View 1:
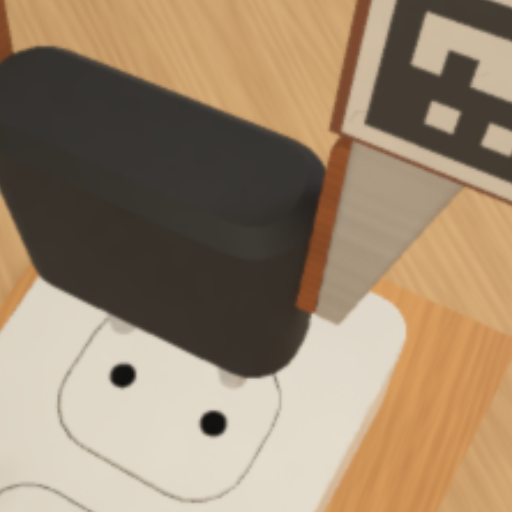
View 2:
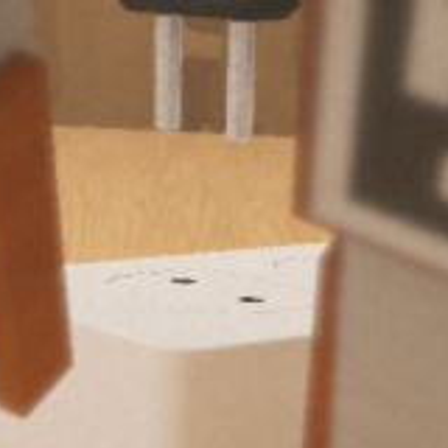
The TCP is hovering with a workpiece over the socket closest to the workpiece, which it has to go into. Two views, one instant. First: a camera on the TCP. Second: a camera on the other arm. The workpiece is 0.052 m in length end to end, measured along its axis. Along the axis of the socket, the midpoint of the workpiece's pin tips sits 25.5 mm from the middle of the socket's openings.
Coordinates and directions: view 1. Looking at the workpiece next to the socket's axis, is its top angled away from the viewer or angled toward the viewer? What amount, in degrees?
Away, 1 degree

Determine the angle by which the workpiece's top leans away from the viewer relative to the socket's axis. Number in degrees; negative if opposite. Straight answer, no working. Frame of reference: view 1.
+1

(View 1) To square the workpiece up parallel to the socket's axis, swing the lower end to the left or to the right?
Right

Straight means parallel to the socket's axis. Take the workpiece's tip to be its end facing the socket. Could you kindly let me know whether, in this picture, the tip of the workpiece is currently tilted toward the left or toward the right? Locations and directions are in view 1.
The tip is tilted toward the left.

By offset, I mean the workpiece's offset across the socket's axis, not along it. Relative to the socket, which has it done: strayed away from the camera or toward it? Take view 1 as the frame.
toward

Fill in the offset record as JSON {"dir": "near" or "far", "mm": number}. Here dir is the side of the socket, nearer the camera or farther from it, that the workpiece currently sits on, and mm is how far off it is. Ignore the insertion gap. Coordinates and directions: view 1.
{"dir": "near", "mm": 2}

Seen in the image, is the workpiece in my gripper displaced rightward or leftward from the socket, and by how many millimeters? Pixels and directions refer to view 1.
Rightward, 4 mm

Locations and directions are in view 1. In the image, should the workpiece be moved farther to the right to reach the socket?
No
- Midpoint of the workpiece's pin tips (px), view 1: (177, 349)
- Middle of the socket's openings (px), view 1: (167, 399)
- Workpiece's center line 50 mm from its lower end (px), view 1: (141, 144)
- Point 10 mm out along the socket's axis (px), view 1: (161, 379)
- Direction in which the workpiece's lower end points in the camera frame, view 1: [0.09, 0.40, 0.91]
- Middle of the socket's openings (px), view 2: (216, 290)
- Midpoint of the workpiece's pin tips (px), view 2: (202, 135)
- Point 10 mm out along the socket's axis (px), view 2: (219, 231)
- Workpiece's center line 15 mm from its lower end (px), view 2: (204, 39)
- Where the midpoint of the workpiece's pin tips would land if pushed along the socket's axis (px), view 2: (195, 286)
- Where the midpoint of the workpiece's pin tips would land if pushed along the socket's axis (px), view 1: (191, 403)

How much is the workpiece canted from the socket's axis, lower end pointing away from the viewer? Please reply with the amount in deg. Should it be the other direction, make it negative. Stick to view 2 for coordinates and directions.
+1
